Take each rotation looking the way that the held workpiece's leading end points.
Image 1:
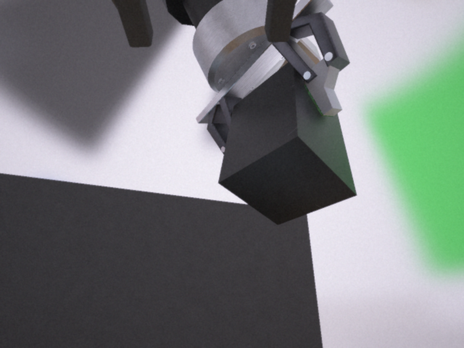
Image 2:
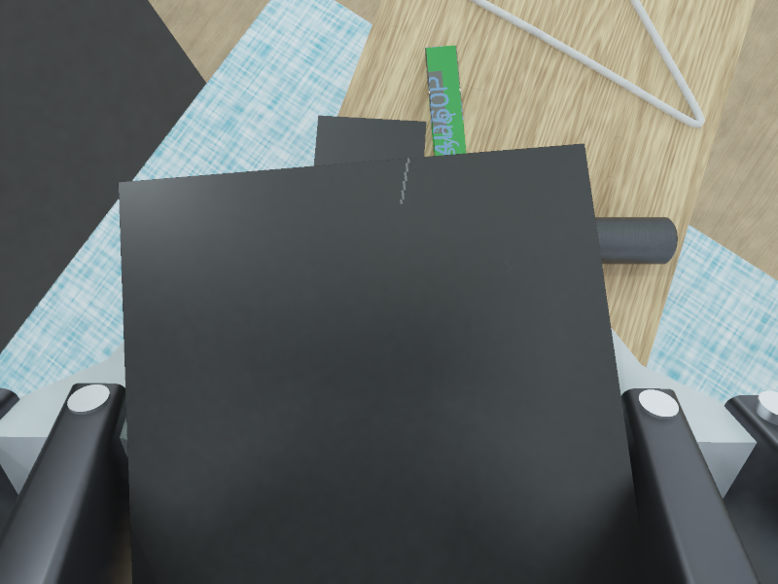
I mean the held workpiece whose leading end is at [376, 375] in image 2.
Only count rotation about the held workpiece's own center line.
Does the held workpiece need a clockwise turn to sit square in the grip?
Yes

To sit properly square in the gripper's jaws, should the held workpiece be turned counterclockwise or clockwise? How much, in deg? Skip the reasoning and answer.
6 degrees clockwise
